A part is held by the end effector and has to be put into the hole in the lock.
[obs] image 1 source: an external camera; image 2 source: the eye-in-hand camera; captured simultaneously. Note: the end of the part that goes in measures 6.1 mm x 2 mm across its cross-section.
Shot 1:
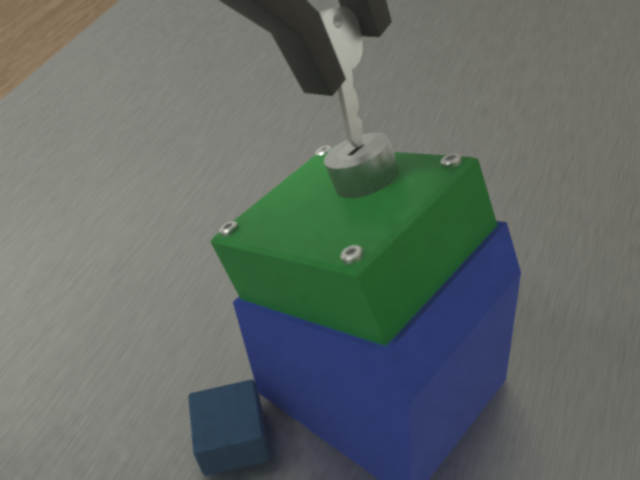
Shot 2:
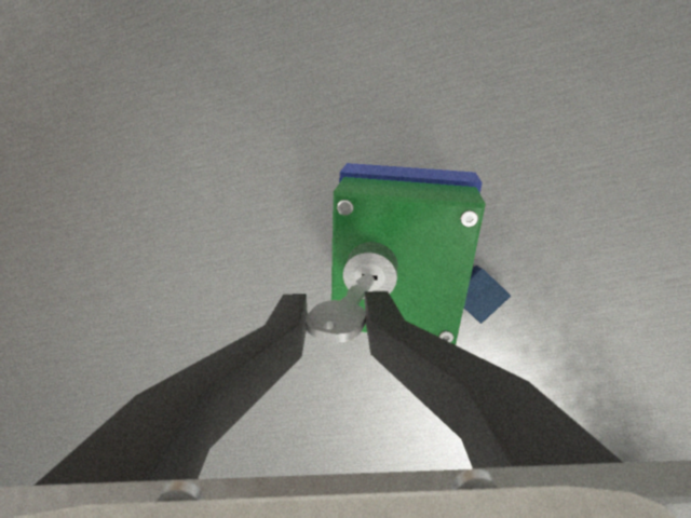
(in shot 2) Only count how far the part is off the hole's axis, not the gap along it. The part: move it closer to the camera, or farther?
Farther

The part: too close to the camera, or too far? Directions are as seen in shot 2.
Too close

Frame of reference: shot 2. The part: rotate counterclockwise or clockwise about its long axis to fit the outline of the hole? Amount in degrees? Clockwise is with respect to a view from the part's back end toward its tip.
3° clockwise

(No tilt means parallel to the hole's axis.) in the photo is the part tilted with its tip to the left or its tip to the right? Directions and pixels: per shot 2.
right

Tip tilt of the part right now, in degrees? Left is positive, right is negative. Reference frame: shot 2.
-13°
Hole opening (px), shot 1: (356, 150)
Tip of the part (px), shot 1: (357, 146)
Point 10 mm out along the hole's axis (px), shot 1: (345, 121)
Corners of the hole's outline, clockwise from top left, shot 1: (346, 155), (359, 144), (365, 144), (352, 155)
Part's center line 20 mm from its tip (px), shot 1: (345, 81)
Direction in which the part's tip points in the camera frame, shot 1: [0.20, 0.91, 0.35]
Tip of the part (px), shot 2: (369, 275)
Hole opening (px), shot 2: (369, 277)
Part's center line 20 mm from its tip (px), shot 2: (350, 301)
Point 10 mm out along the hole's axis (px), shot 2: (366, 289)
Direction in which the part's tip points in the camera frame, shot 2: [0.38, -0.40, 0.83]
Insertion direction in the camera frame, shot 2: [0.17, -0.43, 0.89]
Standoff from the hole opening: 1.4 mm
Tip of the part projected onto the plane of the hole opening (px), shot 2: (369, 274)
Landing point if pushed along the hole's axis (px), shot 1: (359, 150)

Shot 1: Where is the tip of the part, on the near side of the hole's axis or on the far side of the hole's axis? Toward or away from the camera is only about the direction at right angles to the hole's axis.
Near side
